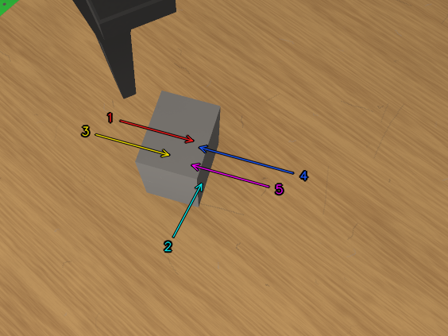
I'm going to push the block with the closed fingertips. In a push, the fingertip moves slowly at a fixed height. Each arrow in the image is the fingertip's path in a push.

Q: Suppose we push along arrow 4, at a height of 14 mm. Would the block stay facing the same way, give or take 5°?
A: No.

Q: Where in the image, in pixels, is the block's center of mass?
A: (181, 152)

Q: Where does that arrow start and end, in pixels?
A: From (293, 173) to (199, 147)
